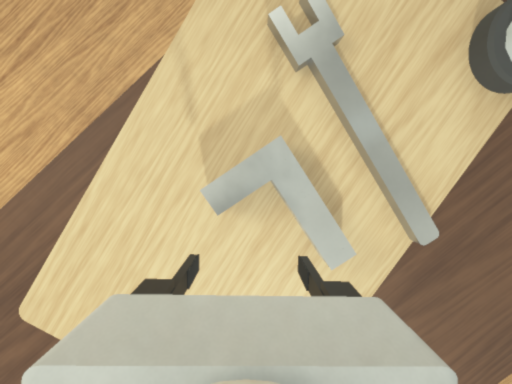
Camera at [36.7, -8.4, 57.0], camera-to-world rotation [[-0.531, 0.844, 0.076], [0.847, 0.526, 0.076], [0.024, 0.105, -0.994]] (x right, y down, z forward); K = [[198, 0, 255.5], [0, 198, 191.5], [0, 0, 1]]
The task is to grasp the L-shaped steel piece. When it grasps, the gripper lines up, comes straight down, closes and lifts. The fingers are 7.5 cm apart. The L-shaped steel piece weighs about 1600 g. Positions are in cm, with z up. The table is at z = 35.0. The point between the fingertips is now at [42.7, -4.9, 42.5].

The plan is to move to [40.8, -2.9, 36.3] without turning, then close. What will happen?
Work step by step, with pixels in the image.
Open fingertips: [239, 230] and [309, 232]
Their height above the table: 1.3 cm
Way in: a finger hits the L-shaped steel piece at [316, 232].
Answer: A finger hits the L-shaped steel piece on the way in.

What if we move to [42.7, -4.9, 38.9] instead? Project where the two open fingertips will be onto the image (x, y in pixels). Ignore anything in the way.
[209, 244] and [288, 245]

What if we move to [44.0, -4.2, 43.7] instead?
[194, 289] and [299, 291]

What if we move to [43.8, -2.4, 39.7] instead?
[224, 271] and [306, 273]

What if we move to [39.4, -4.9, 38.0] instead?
[228, 213] and [305, 215]
